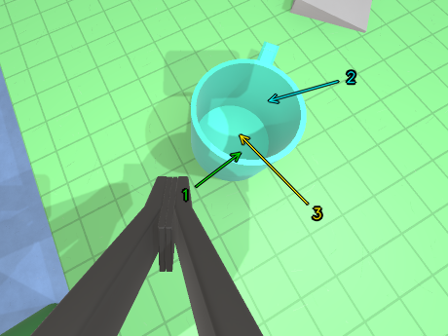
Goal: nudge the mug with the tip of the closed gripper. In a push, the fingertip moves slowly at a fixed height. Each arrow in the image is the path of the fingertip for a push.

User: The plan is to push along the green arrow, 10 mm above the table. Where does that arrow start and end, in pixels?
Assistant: From (196, 186) to (239, 153)

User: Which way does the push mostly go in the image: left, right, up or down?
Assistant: right

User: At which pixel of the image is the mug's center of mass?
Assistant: (239, 122)

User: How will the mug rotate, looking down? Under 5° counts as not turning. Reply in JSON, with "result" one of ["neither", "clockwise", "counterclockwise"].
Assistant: {"result": "counterclockwise"}
